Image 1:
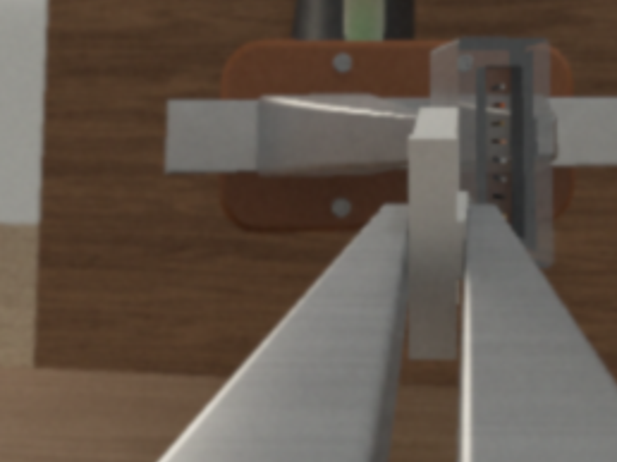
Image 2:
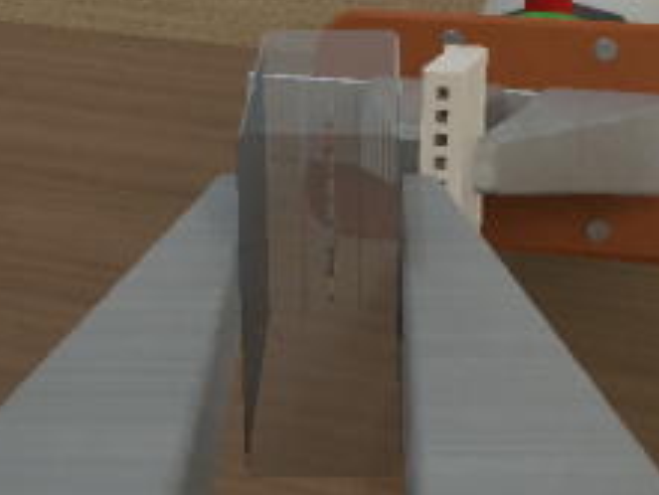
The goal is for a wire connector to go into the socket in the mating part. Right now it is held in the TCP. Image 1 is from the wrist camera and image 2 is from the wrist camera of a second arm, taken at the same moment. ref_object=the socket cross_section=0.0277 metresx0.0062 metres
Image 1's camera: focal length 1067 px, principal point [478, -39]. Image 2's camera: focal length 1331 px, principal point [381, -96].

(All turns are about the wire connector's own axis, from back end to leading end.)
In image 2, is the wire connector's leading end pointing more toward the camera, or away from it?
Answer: toward
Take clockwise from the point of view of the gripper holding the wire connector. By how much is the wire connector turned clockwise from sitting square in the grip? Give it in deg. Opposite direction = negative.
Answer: 0.0
